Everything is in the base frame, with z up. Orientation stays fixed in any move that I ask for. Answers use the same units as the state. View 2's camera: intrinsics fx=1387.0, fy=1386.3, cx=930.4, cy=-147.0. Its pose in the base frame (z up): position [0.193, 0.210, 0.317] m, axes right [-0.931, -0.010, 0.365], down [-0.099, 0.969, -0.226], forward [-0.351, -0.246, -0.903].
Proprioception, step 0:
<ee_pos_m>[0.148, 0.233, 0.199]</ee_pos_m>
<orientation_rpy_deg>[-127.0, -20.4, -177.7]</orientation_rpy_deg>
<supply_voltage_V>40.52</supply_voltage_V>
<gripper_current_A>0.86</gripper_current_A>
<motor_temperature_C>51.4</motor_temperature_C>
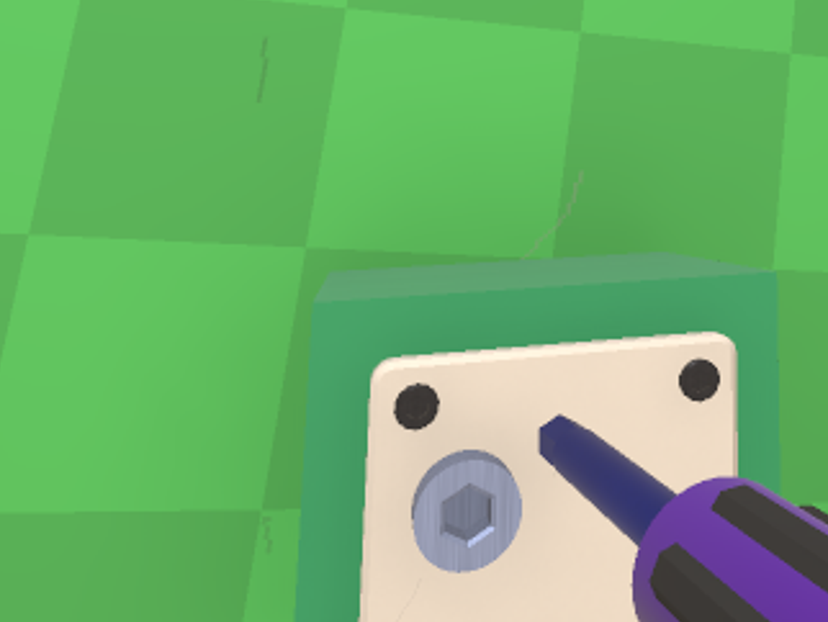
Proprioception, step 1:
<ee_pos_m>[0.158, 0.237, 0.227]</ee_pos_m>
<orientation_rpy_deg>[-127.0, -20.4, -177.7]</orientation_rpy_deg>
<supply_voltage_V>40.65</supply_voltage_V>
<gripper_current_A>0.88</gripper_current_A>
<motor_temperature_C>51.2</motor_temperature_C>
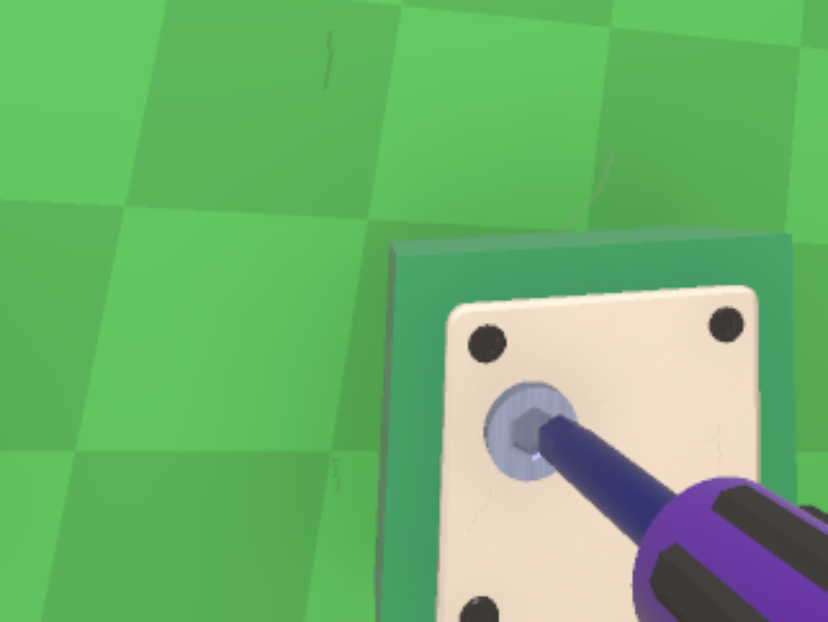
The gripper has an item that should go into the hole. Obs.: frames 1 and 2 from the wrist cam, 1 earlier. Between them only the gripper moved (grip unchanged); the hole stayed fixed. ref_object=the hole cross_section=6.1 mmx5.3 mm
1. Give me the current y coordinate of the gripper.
0.237 m
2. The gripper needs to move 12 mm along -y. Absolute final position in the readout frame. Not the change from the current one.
[0.158, 0.225, 0.227]
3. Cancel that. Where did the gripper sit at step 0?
[0.148, 0.233, 0.199]
